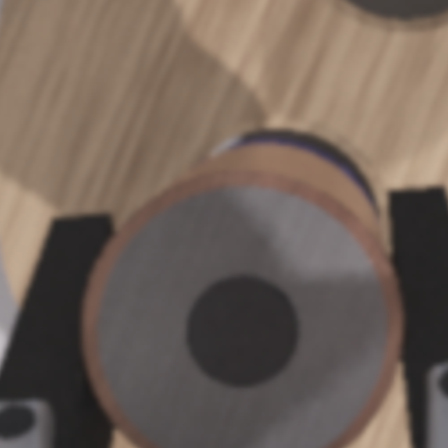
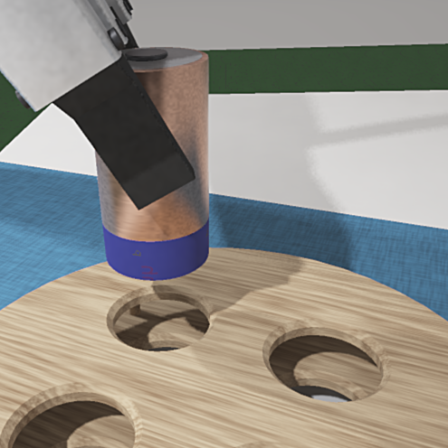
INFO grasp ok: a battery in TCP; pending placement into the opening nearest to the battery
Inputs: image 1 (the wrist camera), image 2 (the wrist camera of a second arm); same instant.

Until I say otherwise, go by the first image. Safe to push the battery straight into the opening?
Yes. It's lined up and straight, so slide it straight in.
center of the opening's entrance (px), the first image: [277, 231]
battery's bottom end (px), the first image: [268, 252]
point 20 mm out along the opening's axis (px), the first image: [271, 247]
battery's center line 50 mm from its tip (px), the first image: [249, 311]
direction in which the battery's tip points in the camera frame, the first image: [-0.04, 0.00, 1.00]
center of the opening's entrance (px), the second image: [161, 315]
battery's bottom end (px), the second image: [157, 253]
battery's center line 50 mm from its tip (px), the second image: [148, 98]
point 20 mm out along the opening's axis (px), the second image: [158, 265]
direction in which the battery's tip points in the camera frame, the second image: [0.04, 0.88, 0.48]
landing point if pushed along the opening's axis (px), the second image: [161, 314]
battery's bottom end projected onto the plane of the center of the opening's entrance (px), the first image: [276, 232]
